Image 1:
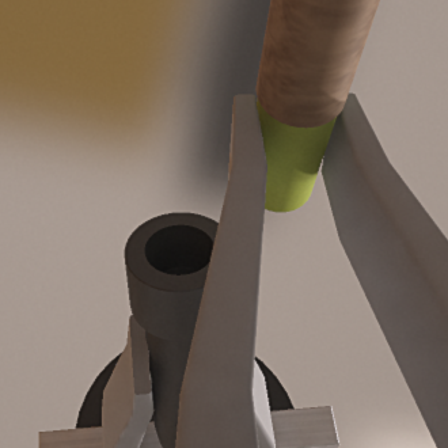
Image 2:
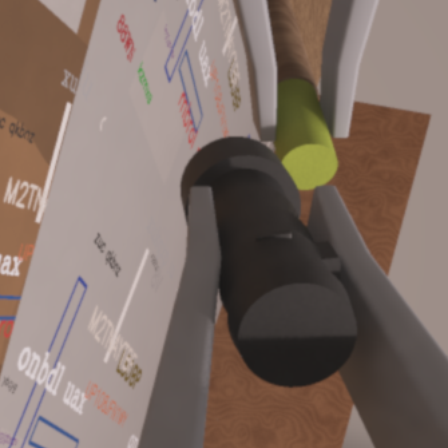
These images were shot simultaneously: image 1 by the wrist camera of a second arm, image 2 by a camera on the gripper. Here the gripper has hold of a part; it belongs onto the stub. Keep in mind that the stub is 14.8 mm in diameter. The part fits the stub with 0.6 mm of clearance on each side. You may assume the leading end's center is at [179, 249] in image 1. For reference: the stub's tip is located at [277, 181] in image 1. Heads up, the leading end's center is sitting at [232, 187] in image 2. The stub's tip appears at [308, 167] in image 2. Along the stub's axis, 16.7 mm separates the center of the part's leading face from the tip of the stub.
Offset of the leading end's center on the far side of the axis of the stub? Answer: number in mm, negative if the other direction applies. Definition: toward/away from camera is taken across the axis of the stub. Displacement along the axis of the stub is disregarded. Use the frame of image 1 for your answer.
-11.8

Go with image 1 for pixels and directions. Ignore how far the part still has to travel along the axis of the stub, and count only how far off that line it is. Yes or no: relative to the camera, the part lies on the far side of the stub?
No

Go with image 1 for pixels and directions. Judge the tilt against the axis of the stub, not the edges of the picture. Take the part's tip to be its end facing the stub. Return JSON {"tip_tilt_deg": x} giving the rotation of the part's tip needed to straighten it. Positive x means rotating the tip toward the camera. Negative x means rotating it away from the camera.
{"tip_tilt_deg": 19.0}

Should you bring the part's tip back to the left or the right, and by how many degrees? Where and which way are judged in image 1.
The right, 6.7°

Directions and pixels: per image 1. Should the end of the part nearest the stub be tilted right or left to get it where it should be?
right

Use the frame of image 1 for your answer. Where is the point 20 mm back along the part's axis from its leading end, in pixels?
[182, 307]

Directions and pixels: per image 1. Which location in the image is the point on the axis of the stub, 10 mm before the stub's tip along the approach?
[272, 203]

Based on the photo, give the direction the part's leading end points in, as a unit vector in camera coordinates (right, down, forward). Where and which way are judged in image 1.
[-0.07, -0.80, -0.59]

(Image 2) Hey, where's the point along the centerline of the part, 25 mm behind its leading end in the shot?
[248, 224]

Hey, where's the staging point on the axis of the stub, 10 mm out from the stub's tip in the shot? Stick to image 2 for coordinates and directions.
[314, 191]

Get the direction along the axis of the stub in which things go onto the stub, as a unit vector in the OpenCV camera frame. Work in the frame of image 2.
[0.03, -0.67, 0.74]

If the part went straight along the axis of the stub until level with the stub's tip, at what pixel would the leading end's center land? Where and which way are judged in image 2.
[227, 147]

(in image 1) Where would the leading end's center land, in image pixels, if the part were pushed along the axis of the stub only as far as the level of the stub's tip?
[181, 215]

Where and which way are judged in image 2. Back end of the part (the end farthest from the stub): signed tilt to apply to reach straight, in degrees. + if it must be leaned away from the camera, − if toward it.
19.0°

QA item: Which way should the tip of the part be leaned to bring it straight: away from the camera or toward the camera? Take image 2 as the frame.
The tip should be leaned 19.0° toward the camera.

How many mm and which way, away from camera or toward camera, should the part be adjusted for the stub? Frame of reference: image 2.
11.9 mm away from the camera.

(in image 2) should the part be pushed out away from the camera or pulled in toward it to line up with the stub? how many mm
pushed out away from the camera, 11.9 mm
